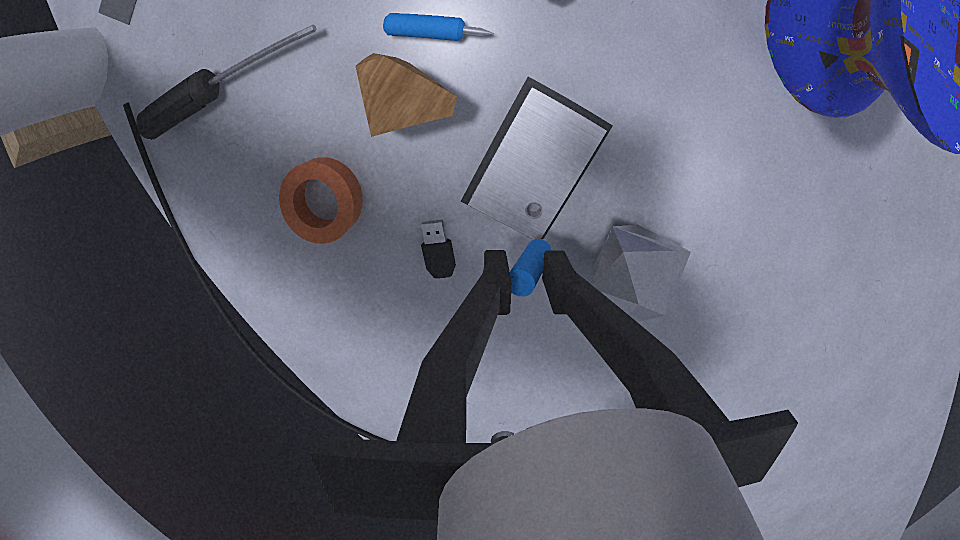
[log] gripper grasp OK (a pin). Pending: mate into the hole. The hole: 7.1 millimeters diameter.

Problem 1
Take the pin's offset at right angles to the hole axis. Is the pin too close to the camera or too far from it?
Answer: Too far
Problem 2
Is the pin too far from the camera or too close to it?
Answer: Too far from the camera, by 15.3 mm.
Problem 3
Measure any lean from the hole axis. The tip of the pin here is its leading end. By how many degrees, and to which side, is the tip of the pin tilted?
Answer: 14° to the right
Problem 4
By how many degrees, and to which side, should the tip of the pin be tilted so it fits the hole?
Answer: 14° to the left
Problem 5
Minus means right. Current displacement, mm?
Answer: -4.5 mm
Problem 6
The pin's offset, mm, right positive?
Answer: 4.5 mm
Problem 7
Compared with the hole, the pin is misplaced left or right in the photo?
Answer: Right
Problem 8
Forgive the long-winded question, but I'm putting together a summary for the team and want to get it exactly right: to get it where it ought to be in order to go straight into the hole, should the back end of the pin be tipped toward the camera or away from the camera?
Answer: Away
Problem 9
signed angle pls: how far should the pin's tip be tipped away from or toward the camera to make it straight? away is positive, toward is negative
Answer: -3°
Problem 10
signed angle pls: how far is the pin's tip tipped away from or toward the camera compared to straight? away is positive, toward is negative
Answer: +3°
